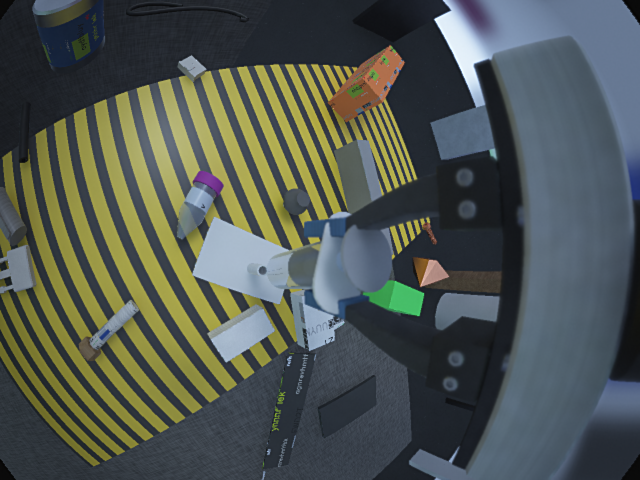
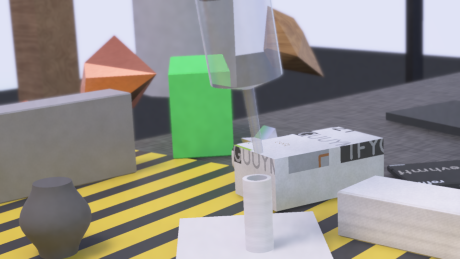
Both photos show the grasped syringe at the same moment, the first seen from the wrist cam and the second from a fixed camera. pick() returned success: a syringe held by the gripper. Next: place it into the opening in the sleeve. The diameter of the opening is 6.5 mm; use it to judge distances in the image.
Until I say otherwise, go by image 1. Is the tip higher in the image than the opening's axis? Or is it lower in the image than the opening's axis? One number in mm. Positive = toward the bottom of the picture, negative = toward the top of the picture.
+1.2

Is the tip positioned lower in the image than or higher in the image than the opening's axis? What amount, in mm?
Lower, 1.2 mm

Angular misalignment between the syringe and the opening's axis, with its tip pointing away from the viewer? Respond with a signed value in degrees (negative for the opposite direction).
+2

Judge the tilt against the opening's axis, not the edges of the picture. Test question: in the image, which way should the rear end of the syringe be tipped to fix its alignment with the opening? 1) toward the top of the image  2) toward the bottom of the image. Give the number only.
2

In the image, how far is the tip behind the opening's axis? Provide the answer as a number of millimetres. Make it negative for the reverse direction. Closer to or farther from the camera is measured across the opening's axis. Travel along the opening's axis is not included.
+1.1
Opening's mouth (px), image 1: [262, 270]
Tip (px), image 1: [268, 273]
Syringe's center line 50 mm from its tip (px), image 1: [304, 267]
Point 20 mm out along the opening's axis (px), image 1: [274, 272]
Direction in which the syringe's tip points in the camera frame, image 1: [-0.57, 0.18, 0.80]
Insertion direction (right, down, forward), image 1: [-0.58, 0.04, 0.81]
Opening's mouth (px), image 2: [256, 177]
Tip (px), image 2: [258, 152]
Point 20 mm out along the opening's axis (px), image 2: [254, 115]
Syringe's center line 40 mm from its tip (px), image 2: [237, 27]
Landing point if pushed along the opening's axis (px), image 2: [259, 176]
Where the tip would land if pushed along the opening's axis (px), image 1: [263, 272]

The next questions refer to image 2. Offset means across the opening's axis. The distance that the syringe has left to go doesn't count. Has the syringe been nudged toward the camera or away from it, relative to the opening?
Away from it

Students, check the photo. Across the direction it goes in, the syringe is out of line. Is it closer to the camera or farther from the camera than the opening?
Farther
